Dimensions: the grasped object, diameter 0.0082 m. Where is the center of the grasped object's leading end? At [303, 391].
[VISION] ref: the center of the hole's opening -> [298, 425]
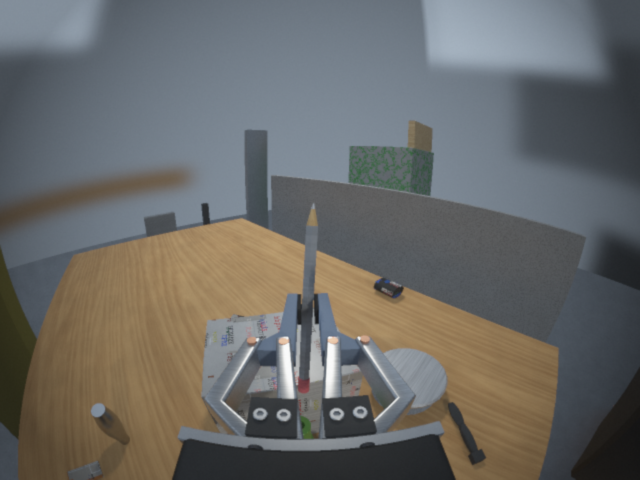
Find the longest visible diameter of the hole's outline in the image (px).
13 px
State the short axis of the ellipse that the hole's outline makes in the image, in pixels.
10 px
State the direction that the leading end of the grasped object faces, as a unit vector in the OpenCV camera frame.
[-0.06, 1.00, 0.03]
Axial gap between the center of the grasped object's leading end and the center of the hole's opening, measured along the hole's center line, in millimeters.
16 mm
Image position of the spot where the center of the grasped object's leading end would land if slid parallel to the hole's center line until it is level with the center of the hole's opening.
[303, 403]
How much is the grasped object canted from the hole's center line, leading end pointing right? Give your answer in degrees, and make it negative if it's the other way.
-4
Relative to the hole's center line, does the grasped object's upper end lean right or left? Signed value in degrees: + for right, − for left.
4
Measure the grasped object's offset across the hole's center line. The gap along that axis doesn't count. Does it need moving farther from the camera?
No.
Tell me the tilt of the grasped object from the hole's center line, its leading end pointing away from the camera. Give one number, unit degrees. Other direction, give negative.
-17
